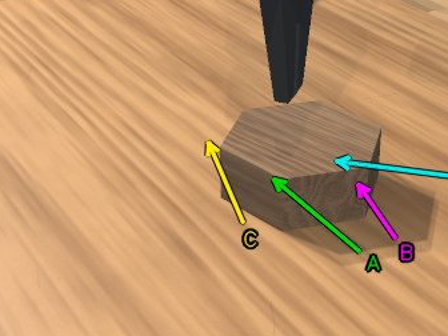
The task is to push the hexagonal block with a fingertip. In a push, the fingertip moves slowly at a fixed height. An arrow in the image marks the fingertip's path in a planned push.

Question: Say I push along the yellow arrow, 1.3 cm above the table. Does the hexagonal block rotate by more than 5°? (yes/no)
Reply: yes
